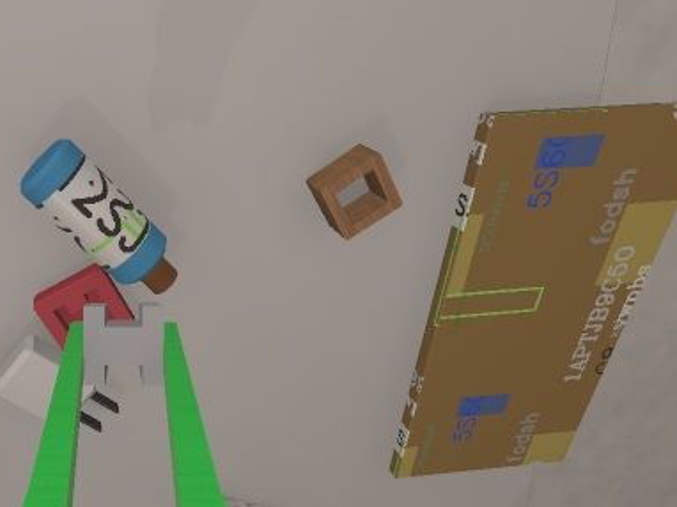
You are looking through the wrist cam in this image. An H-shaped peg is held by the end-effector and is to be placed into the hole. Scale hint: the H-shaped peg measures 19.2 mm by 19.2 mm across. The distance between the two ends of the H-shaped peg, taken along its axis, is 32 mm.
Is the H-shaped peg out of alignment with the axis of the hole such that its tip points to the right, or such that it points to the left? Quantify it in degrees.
3° right
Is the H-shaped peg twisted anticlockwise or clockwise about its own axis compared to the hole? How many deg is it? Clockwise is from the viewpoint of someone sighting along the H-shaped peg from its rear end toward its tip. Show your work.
Across its tip, its midline runs from (90, 335) to (156, 335)
Matched to the hole, that would run from (95, 351) to (151, 319)
So it's rolled about 29° clockwise
Final answer: 29° clockwise
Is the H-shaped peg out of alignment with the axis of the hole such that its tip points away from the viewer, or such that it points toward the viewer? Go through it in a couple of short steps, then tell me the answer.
If it were straight, the H-shaped peg would be seen about 31° from end-on
It's seen about 5° from end-on
Its rear end leans 31 - 5 = 26° toward the viewer, so its tip points away from the viewer
Final answer: Away
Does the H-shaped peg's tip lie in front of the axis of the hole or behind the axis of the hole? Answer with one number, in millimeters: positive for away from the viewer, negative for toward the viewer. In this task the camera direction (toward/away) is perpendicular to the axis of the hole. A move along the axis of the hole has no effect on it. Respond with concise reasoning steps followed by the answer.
Tip at (123, 335), hole at (86, 318)
Gap along the axis ≈ 63.5 mm
Pushed straight in, it lands at (106, 252)
Its miss has a component of 62.1 px toward the viewer
Scale that way ≈ 2.28 px/mm
Offset = 62.1 / 2.28 = 27.2 mm
Final answer: -27.2
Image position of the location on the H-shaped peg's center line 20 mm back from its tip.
(123, 341)
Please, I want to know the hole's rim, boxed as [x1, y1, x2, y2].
[55, 290, 116, 344]
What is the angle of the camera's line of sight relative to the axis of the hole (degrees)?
29
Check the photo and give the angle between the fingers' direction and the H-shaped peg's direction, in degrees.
28
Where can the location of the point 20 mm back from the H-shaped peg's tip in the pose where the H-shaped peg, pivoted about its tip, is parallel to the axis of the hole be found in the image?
(131, 373)
